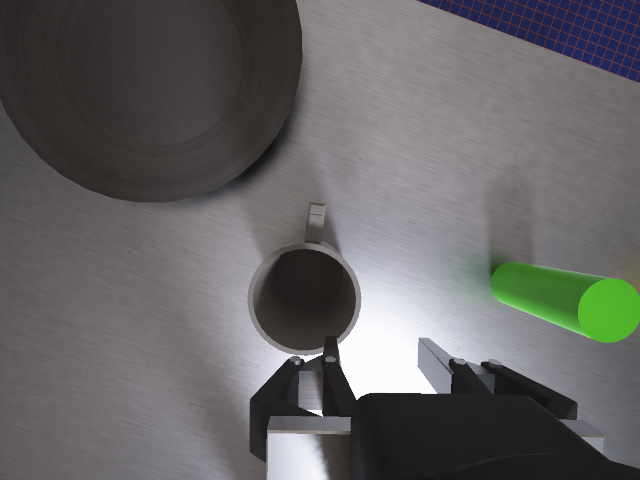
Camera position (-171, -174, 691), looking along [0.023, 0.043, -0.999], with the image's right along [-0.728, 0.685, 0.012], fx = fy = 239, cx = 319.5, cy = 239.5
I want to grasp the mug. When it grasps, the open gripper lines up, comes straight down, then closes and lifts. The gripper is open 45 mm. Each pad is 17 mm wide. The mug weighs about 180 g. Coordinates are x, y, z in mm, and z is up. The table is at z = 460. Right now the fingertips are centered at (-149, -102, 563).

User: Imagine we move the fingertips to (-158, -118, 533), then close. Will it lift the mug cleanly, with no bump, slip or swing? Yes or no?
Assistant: Yes

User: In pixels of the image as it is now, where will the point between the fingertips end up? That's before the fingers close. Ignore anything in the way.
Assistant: (360, 302)

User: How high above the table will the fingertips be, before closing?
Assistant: 73 mm

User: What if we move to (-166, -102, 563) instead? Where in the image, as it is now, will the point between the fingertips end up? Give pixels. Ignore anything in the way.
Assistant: (399, 330)

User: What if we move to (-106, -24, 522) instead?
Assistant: (392, 436)

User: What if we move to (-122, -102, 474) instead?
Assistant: (331, 321)

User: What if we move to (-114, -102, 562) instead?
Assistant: (330, 393)
